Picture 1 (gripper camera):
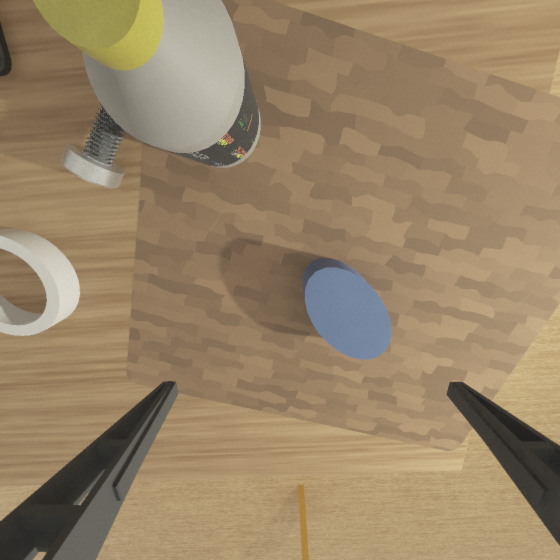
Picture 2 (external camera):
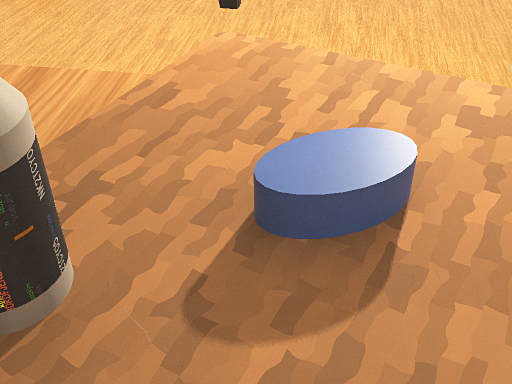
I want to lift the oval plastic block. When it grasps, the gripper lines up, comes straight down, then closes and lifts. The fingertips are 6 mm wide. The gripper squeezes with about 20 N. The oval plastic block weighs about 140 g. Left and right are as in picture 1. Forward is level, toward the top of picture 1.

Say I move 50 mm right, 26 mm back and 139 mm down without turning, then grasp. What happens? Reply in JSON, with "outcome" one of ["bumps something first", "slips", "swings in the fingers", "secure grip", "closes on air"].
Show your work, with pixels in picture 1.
Open fingertips: [292, 301] and [403, 301]
Their height above the table: 15 mm
Way in: clear.
The fingers overlap it by 16 mm from their tips.
Width at the pads: 69 mm
Once gripped, the pads press on it about 15° from head-on.
Weight: about 140 g
Center of mass: [344, 308], 8 mm horizontally from the middle of where it's gripped
The pads can hold that.
Answer: {"outcome": "secure grip"}

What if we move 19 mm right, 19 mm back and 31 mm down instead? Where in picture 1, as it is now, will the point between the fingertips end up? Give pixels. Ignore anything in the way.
[341, 374]

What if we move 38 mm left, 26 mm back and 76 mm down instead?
[245, 337]

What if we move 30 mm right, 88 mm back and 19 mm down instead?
[354, 487]

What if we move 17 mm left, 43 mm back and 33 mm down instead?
[272, 405]

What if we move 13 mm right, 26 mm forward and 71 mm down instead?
[322, 268]

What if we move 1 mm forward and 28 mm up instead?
[321, 461]
